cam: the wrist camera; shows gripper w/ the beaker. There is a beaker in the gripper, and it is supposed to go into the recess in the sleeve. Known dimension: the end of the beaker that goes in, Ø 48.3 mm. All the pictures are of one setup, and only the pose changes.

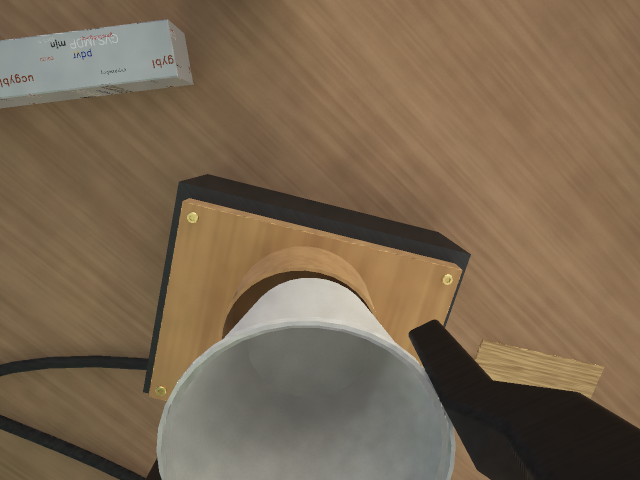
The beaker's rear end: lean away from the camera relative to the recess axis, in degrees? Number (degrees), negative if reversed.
0
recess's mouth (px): x=300, y=345
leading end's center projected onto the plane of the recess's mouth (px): x=309, y=340
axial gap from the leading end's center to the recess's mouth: 0.2 mm

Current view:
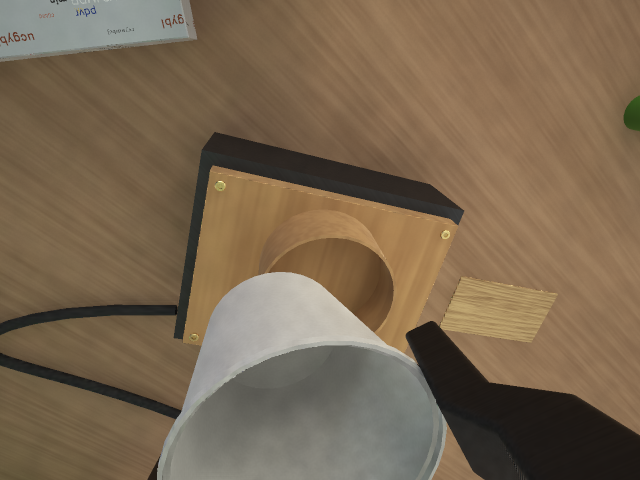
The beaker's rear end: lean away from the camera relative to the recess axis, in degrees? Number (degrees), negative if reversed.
-3
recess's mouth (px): x=328, y=299
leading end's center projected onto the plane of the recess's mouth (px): x=274, y=293
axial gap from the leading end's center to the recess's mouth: 27.7 mm

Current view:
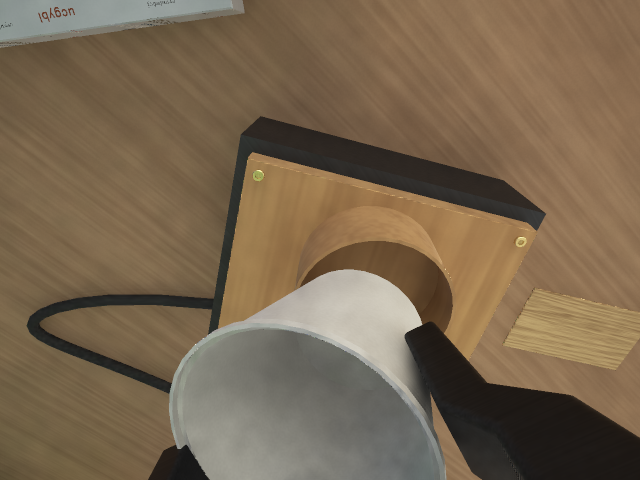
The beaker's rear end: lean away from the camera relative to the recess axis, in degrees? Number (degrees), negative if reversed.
-10
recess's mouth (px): x=373, y=311
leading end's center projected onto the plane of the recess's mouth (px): x=354, y=319
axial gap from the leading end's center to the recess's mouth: 8.1 mm
